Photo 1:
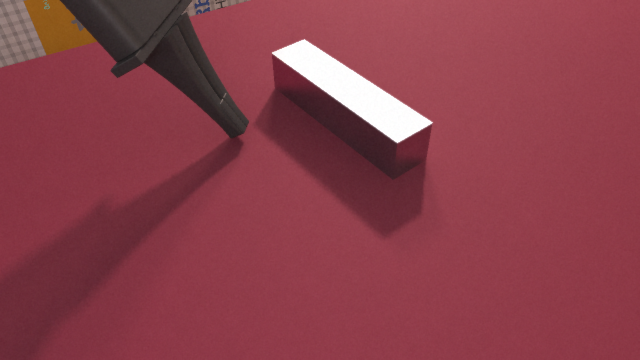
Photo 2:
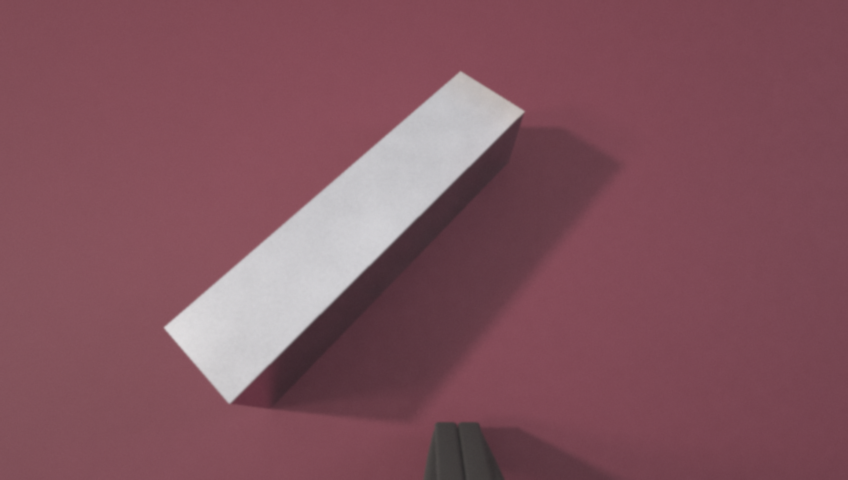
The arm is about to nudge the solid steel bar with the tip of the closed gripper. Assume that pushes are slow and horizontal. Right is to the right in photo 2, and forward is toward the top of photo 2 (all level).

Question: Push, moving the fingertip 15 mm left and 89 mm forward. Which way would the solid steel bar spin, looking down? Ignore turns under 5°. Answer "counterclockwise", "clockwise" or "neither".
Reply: counterclockwise
